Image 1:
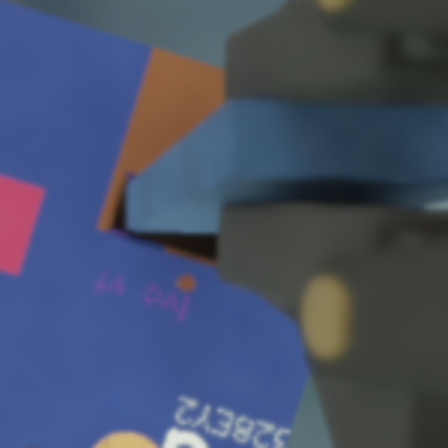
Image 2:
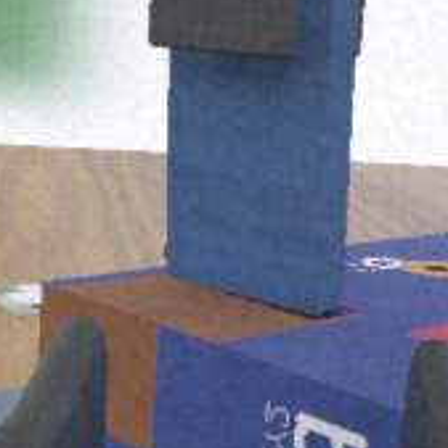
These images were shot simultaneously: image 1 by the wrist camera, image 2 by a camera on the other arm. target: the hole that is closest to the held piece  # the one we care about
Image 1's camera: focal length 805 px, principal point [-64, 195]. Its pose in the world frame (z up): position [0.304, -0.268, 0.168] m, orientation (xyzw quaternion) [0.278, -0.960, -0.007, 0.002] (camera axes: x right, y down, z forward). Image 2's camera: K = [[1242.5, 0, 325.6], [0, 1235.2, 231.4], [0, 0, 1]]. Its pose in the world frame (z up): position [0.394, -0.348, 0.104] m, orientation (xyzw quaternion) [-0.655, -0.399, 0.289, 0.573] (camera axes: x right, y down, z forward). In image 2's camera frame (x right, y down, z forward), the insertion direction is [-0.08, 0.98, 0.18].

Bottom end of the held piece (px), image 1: [212, 209]
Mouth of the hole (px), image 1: [202, 229]
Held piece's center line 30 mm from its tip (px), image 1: [320, 163]
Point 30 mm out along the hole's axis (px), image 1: [323, 250]
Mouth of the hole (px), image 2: [268, 295]
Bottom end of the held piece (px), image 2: [253, 288]
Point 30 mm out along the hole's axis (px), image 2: [287, 31]
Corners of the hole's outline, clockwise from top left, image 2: [188, 279], [229, 274], [354, 311], [313, 318]
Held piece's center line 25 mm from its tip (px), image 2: [259, 71]
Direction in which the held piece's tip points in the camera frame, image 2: [-0.05, 0.94, 0.33]
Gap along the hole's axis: 1 mm
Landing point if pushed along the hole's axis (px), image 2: [252, 297]
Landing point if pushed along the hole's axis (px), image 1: [209, 209]
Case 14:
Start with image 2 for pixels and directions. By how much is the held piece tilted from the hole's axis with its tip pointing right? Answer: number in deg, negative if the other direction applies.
2
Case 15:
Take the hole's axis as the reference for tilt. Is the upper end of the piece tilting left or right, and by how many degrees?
Left, 2 degrees
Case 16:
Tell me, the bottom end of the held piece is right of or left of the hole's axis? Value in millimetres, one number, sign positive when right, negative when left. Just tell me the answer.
-2
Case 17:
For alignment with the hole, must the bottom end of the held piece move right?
Yes
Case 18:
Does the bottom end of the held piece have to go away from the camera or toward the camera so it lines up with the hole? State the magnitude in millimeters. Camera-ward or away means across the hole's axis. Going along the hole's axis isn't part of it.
Away, 2 mm
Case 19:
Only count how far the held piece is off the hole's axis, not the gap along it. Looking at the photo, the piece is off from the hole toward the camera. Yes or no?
Yes
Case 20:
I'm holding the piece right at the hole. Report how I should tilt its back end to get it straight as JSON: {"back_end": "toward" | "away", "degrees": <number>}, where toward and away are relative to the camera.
{"back_end": "away", "degrees": 9}
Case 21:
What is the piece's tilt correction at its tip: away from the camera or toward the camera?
The tip needs 9° toward the camera.
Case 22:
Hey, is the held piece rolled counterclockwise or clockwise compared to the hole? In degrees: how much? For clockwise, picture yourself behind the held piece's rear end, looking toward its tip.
Counterclockwise, 15°
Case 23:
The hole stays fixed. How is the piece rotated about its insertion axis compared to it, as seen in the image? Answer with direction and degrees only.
counterclockwise 15 degrees
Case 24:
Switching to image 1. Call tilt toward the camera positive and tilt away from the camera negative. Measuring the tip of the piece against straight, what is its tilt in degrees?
-4°
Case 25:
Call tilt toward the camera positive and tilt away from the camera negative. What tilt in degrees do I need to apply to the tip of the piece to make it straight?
+4°
